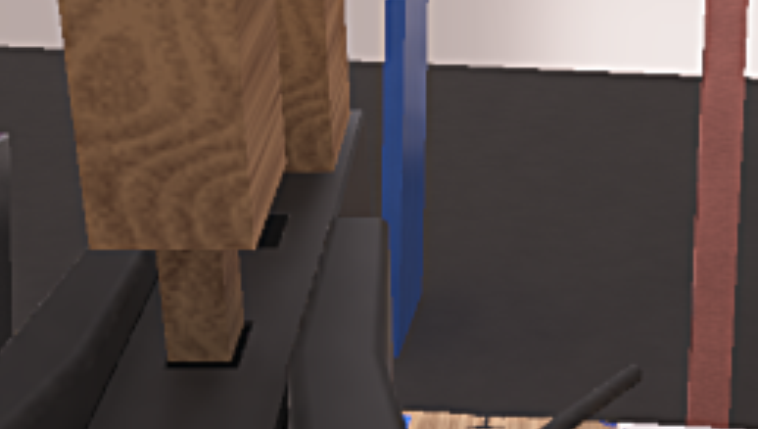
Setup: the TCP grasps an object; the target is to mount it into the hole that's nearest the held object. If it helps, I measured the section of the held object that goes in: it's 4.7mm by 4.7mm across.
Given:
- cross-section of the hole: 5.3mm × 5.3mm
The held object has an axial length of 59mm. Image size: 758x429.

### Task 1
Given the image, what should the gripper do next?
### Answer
It's lined up and straight, so guide it straight in.
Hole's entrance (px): (209, 343)
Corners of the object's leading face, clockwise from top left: (184, 323), (244, 323), (231, 362), (168, 362)
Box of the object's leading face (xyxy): [168, 323, 244, 362]
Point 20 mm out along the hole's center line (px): (186, 107)
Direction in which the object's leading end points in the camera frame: [0.00, 0.95, 0.32]
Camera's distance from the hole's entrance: 10.6 cm

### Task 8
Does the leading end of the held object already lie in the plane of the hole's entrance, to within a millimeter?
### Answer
Yes
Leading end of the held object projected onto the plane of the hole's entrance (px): (207, 344)
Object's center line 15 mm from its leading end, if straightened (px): (190, 168)
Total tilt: 0 degrees
